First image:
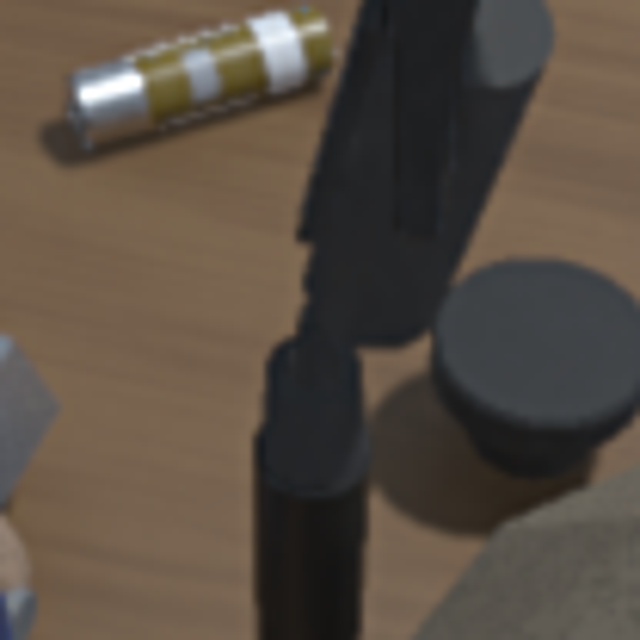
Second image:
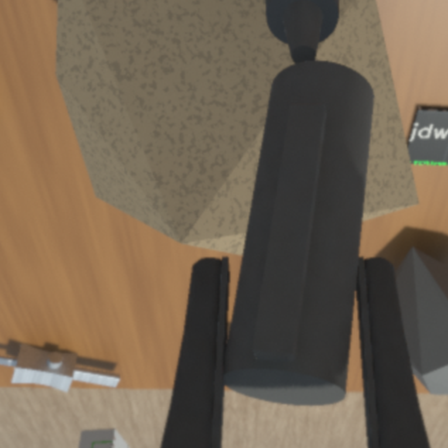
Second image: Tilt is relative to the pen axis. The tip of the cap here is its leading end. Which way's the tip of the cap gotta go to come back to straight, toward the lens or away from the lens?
Away
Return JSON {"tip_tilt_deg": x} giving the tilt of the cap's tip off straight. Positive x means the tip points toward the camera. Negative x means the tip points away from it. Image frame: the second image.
{"tip_tilt_deg": 11}
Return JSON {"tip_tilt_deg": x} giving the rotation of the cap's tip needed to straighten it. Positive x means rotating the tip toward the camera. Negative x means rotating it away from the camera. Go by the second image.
{"tip_tilt_deg": -11}
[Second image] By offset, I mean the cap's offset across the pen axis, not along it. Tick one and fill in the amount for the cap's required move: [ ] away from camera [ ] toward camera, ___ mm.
Toward camera, 6.1 mm
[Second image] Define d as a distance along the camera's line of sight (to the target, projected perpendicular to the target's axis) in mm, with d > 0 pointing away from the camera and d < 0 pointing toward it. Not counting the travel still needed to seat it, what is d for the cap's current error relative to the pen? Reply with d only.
6.1
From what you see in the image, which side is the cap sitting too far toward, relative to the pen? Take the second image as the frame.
The right
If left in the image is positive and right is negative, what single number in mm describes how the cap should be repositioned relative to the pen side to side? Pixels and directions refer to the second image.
+2.7 mm
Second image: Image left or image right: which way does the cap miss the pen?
Image right
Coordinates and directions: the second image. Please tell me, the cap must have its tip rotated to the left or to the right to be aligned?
To the left.
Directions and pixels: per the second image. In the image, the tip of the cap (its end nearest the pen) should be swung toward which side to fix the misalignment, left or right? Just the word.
left
